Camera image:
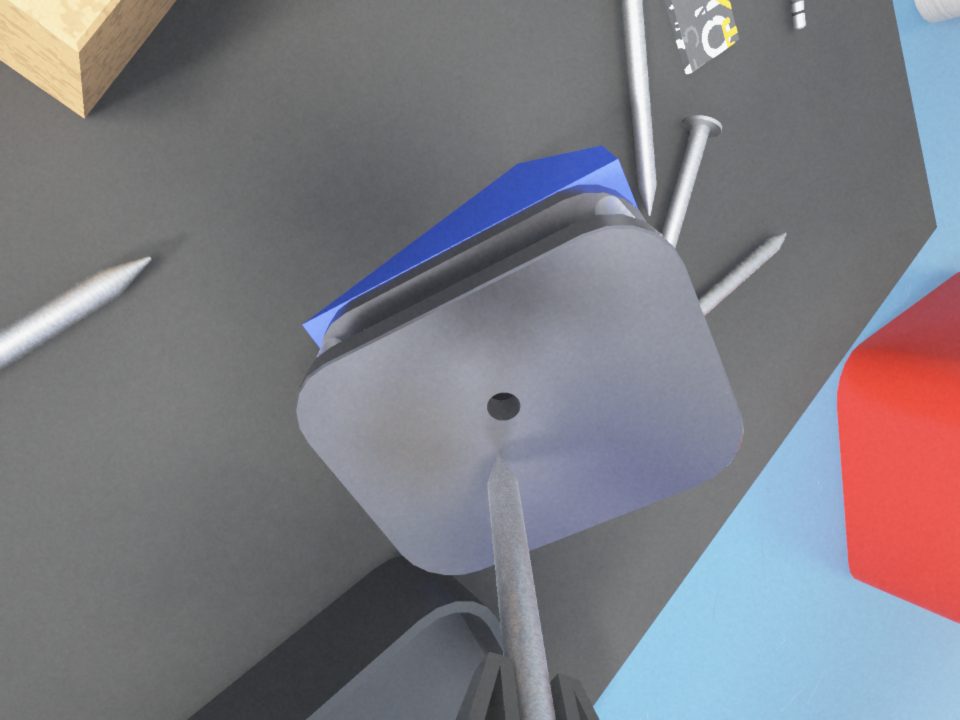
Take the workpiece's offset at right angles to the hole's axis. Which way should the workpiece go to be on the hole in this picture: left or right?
right
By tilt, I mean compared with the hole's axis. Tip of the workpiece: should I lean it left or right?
Right.
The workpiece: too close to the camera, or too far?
Too far
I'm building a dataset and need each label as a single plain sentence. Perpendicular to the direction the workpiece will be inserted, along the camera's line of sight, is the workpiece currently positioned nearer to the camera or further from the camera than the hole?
It is positioned further from the camera.
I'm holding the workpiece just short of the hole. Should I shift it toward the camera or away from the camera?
I should shift it toward the camera.
